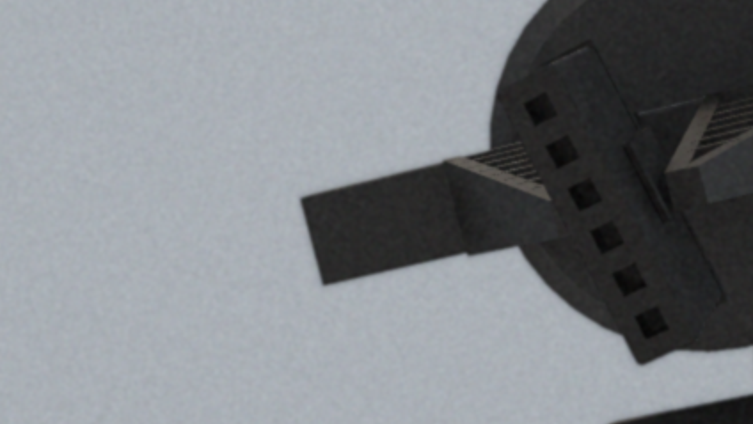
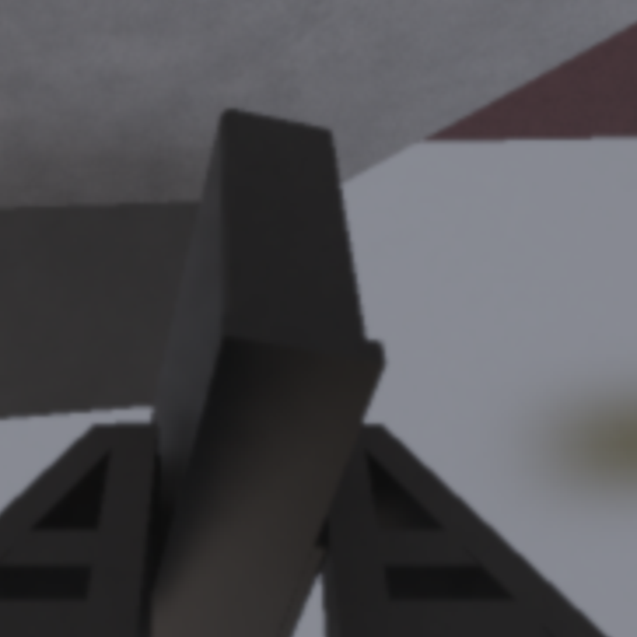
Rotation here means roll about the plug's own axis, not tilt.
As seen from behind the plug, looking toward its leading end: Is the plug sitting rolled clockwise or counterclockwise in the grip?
Clockwise
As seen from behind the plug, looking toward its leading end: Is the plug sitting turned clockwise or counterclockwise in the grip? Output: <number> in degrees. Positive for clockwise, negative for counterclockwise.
12.9
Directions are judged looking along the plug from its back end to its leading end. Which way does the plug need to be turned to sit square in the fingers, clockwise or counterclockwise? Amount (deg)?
12.9° counterclockwise
